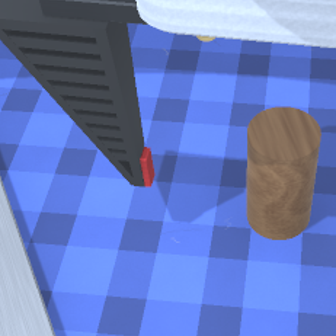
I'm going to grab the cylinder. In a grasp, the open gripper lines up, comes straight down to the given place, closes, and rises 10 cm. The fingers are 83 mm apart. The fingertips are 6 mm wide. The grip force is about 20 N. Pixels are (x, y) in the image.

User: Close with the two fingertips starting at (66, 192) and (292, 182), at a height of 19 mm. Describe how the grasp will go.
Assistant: A finger hits the cylinder on the way in.
